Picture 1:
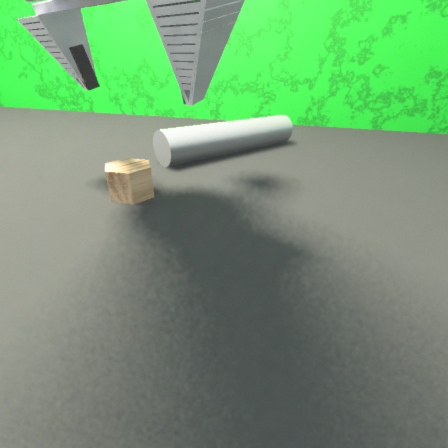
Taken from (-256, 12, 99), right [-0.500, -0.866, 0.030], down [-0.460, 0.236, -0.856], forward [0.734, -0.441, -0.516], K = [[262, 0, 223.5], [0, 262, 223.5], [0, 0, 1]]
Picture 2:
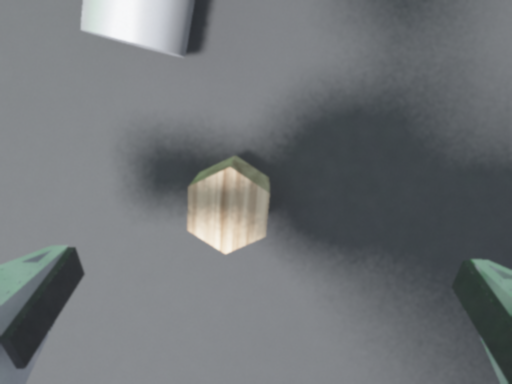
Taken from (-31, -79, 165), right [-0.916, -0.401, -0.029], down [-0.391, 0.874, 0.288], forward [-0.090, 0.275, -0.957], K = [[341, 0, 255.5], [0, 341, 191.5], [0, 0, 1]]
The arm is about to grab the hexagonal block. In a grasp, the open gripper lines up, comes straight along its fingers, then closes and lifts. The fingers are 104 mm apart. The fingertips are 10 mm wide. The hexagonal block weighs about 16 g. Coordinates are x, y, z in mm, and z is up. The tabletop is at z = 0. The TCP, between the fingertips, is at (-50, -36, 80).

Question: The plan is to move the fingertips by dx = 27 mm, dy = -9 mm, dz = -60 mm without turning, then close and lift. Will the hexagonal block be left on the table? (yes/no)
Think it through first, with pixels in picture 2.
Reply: Open fingertips: (98, 153) and (339, 160)
Their height above the table: 20 mm
Way in: clear.
The fingers overlap it by 8 mm from their tips.
They only catch its edge, so the first finger pushes it aside.
Answer: yes
